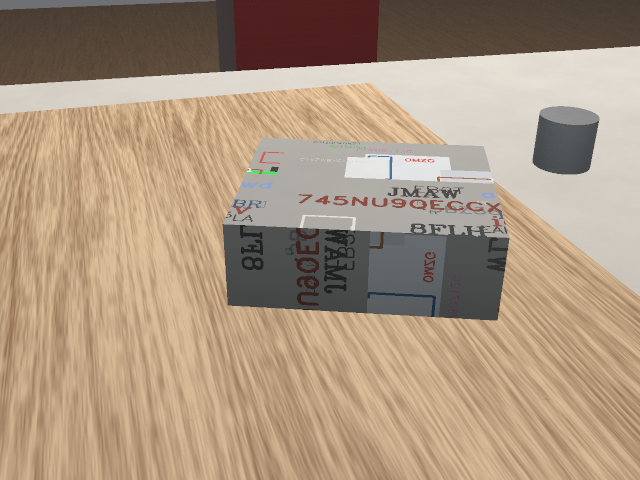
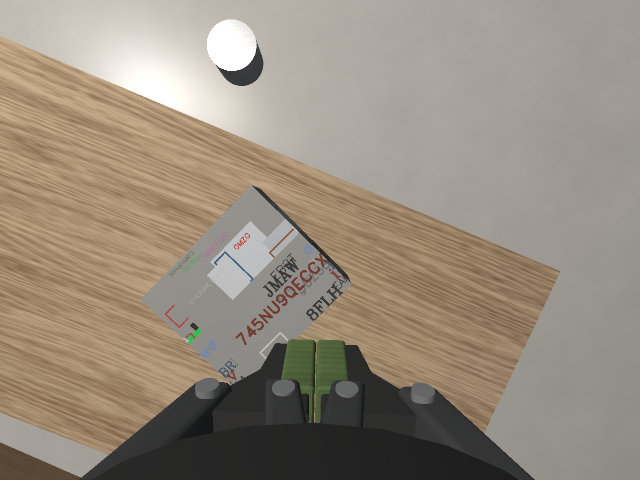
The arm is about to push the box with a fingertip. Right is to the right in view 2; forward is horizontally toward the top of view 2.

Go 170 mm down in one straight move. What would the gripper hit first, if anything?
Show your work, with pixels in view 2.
Path of the gripper's tip: (315, 360) to (318, 264)
Height above the table: 224 mm to 54 mm
Nothing is in the way.
Answer: Nothing
